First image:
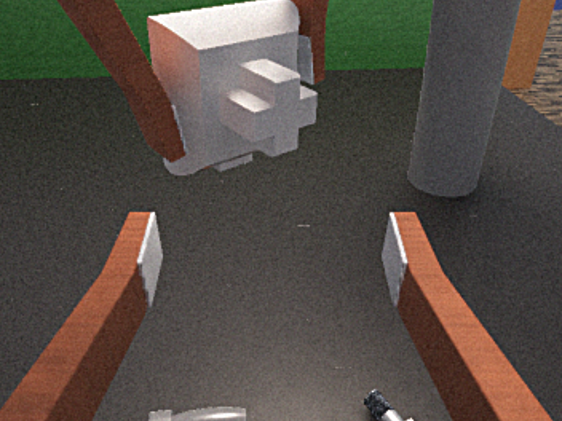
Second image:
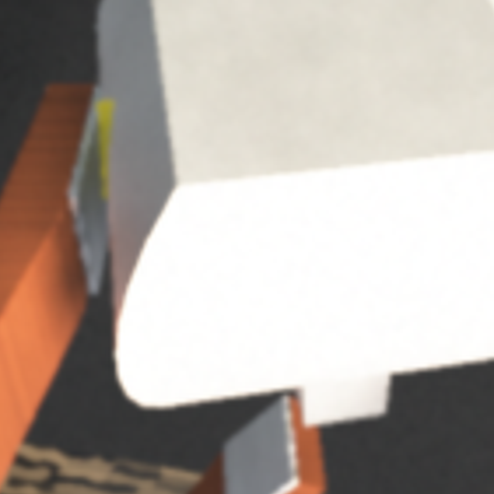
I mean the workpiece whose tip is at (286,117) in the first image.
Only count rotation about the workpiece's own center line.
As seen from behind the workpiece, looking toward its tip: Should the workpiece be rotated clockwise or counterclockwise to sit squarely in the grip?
clockwise

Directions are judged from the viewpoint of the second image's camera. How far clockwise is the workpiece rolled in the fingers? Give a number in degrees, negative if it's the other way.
-12

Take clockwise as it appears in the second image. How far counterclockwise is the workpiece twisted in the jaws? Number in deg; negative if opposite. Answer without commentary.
12
